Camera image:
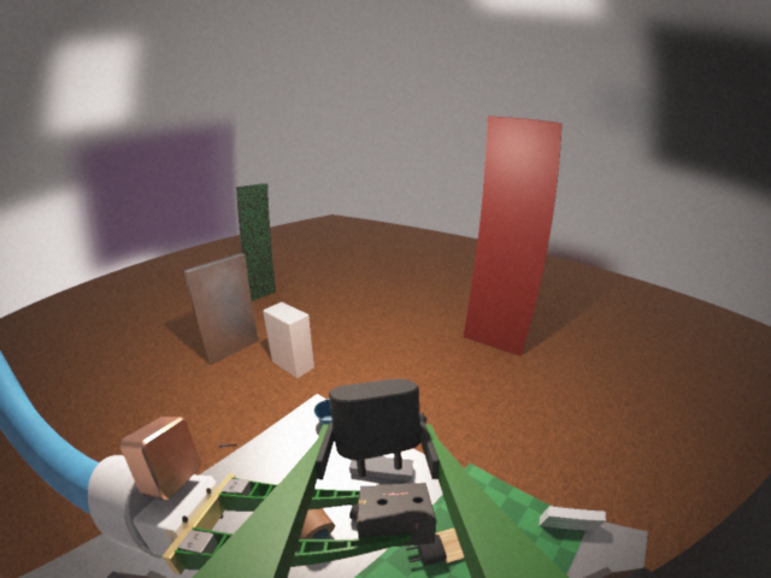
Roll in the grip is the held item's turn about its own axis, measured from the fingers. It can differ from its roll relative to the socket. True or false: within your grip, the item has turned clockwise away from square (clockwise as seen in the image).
False
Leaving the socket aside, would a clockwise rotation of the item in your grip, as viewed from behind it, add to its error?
No
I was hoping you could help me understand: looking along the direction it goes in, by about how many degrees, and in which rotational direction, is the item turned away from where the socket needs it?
15° counterclockwise
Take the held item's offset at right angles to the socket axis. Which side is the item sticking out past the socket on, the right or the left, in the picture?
left
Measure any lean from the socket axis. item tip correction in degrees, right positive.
-2
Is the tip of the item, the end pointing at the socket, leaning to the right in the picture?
Yes
